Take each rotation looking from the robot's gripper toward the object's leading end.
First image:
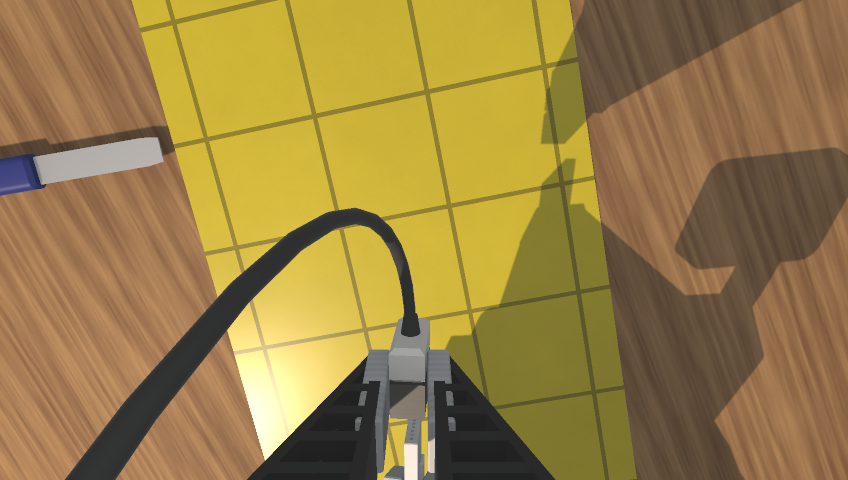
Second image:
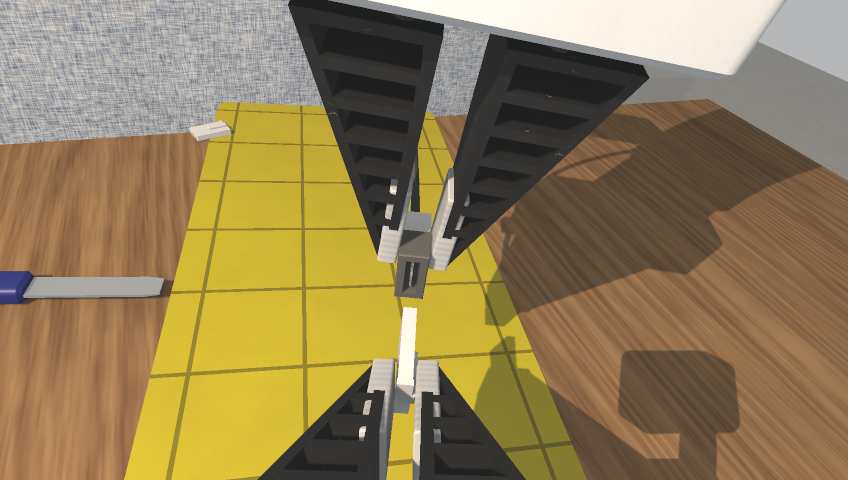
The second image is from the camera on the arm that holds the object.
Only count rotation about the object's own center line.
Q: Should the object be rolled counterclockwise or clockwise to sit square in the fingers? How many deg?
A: Counterclockwise, 5°
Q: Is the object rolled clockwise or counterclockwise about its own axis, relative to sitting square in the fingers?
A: Clockwise
